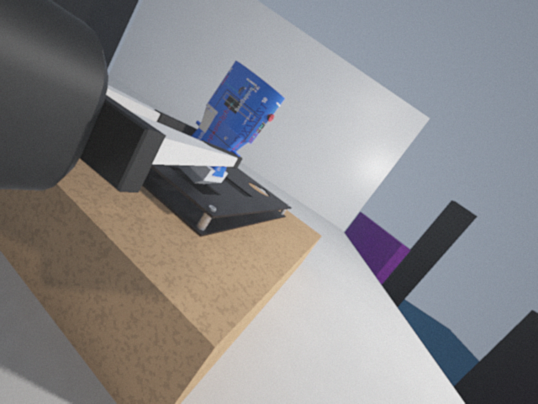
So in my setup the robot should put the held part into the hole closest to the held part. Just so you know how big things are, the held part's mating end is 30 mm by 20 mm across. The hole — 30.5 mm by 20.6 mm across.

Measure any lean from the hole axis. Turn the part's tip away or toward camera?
toward

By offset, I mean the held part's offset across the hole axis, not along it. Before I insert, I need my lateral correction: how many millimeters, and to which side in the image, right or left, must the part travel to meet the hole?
3.8 mm, right

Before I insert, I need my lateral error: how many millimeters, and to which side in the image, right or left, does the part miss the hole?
3.8 mm, left

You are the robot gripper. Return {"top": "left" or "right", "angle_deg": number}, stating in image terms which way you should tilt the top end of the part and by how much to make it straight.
{"top": "left", "angle_deg": 5}
